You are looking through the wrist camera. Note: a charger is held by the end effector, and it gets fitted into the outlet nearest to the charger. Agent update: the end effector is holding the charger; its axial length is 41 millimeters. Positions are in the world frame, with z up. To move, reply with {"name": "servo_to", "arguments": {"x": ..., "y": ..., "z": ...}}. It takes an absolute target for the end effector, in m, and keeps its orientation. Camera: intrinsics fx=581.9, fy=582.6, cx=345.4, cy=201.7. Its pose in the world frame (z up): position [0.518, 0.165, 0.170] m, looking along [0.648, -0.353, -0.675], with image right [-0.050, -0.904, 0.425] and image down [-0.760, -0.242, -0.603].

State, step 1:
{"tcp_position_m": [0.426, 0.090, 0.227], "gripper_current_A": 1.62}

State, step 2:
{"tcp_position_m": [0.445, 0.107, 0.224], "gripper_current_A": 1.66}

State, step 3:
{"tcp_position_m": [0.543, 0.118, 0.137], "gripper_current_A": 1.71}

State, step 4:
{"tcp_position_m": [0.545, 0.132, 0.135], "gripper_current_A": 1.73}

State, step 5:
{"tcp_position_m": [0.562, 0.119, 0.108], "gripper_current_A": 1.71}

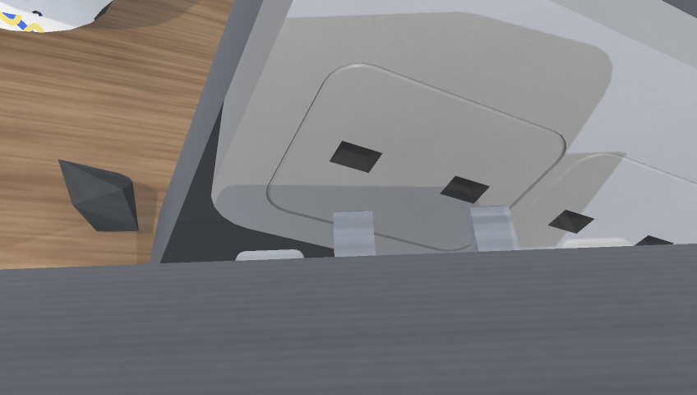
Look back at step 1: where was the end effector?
[0.426, 0.090, 0.227]
